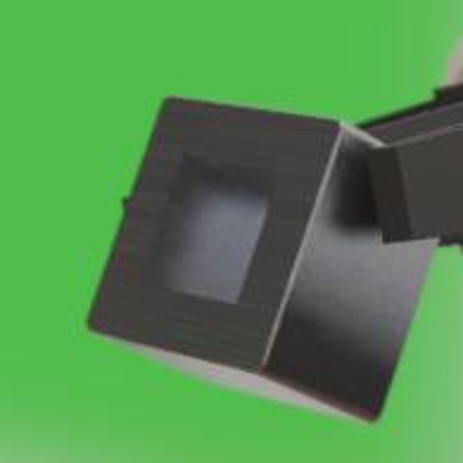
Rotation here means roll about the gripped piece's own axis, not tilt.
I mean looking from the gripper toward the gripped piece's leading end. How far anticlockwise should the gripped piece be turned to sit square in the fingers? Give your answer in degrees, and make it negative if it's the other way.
-16
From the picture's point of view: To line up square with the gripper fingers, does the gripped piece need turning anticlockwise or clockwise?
Anticlockwise
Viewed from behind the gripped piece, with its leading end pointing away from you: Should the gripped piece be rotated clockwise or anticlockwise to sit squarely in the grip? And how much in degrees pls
16 degrees clockwise
